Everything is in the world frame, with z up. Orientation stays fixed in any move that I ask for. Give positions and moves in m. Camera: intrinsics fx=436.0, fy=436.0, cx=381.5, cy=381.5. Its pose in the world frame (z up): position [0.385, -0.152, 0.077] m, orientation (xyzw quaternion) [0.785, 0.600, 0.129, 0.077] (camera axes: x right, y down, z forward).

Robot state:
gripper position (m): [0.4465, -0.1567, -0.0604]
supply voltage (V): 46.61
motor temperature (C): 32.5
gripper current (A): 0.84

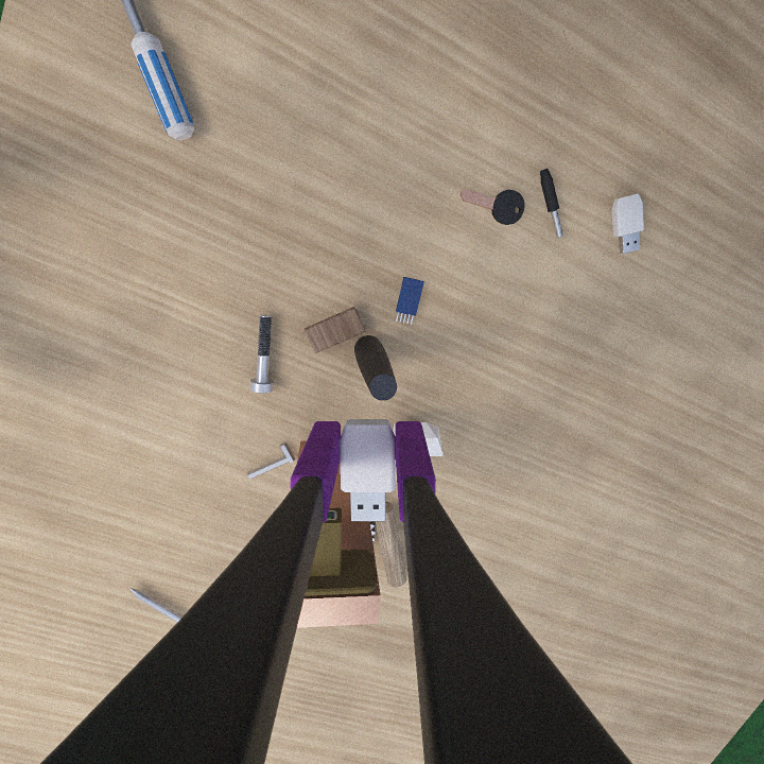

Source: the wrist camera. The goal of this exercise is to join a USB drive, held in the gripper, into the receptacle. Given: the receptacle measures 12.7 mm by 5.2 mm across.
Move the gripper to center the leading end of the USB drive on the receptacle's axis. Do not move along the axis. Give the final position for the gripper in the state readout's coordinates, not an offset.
[0.4414, -0.1737, -0.0826]

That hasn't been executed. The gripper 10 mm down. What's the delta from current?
[0.0000, 0.0000, -0.0100]
